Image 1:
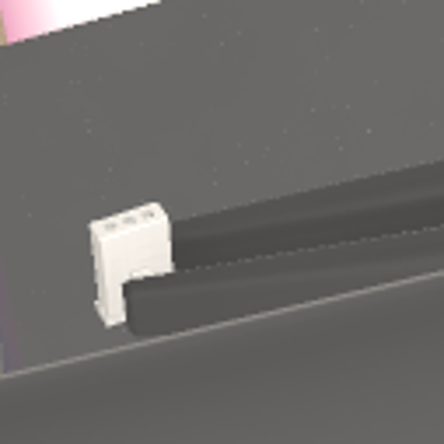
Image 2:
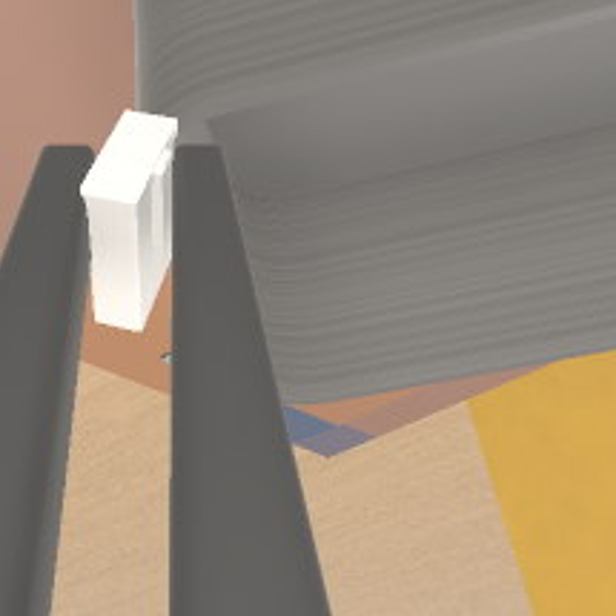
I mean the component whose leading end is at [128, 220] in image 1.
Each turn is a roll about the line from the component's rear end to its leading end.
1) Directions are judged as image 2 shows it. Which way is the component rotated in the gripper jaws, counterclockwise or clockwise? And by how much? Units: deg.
clockwise, 16 deg
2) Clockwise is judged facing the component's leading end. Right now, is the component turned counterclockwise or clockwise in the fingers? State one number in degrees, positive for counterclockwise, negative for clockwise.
+16
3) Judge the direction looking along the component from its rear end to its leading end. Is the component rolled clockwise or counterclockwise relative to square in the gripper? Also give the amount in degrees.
clockwise, 16 deg
